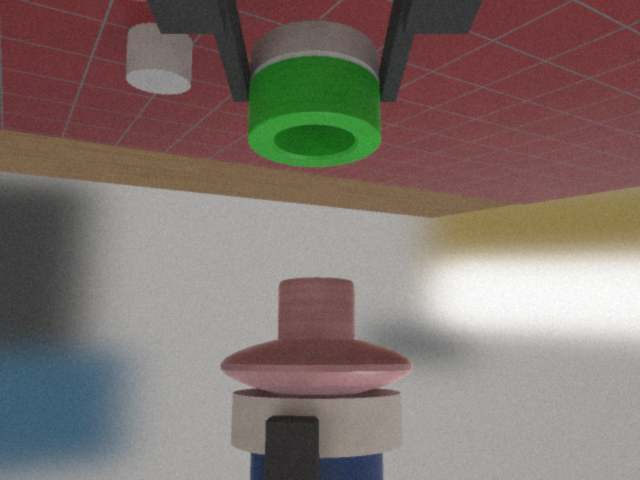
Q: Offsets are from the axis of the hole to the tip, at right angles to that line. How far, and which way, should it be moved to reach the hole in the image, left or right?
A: 0.6 mm left
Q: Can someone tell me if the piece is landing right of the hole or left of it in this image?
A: It's landing right of it.
